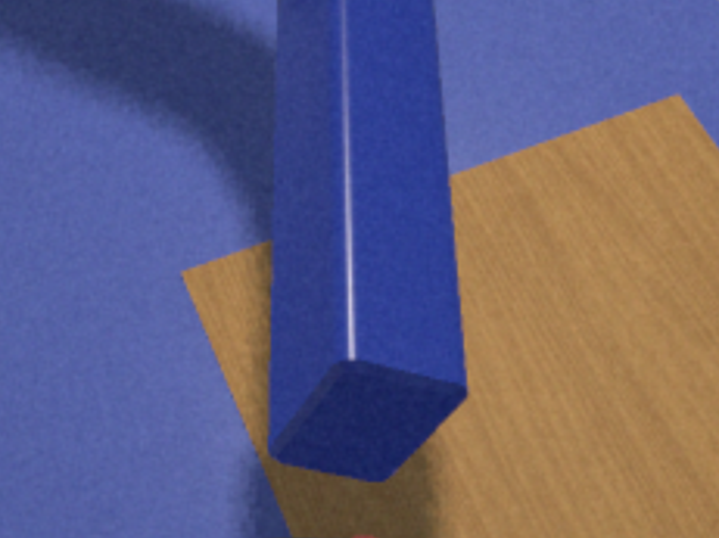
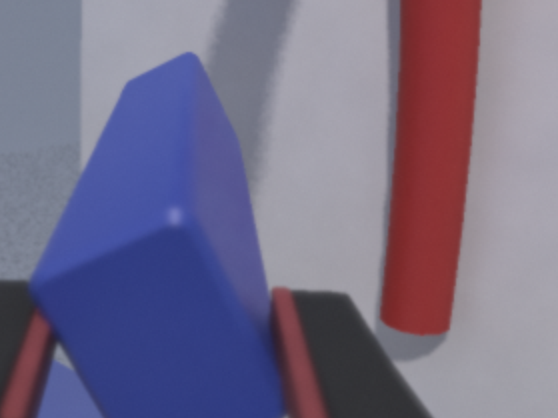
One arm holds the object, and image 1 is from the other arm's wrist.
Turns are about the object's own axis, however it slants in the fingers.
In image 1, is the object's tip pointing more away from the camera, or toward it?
toward

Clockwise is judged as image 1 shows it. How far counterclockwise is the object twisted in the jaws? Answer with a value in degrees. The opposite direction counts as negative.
-28

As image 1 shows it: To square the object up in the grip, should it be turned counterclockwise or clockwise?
counterclockwise
